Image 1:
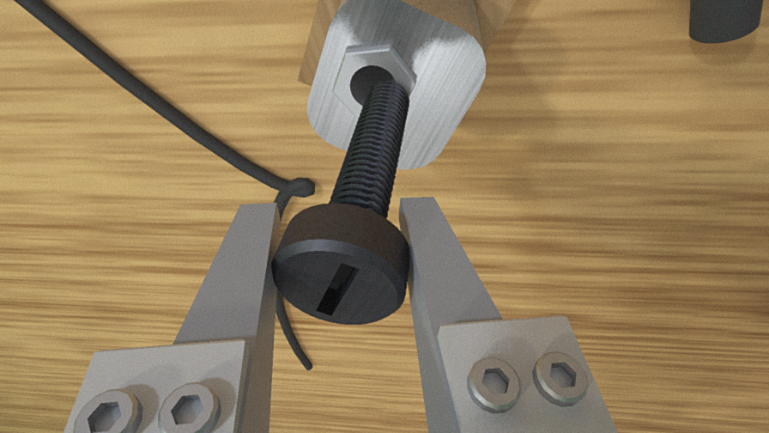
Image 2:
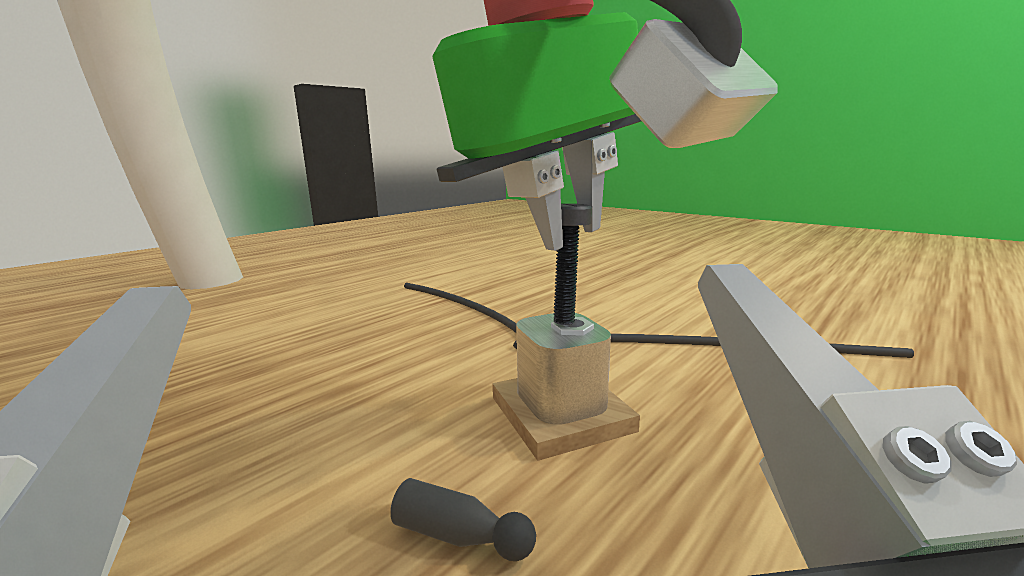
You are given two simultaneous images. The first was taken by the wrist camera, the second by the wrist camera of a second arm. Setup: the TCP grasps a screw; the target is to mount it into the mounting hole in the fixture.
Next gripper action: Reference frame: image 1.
Swing the screw's rear end 3 deg right, pivoting on its tip. Shift the screw 4.5 mm left and 1.9 mm to the near side. Then guide it straight in.
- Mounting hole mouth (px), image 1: (373, 88)
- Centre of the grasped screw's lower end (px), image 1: (388, 100)
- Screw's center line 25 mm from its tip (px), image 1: (373, 155)
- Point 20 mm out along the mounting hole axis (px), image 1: (364, 129)
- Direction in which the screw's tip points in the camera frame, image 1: [0.14, -0.69, 0.71]
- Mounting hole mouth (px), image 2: (572, 323)
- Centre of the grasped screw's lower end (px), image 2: (563, 321)
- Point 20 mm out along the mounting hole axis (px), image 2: (573, 287)
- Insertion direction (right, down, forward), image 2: [0.02, 0.96, 0.29]
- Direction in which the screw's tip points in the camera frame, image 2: [-0.02, 0.97, 0.26]
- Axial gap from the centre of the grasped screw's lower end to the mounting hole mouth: 1.2 mm
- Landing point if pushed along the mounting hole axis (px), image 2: (563, 323)
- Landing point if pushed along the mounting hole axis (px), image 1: (388, 97)
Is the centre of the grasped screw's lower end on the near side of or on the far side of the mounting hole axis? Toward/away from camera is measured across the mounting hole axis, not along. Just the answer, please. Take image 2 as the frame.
Near side
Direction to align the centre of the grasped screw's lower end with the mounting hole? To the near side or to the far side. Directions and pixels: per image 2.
Far side
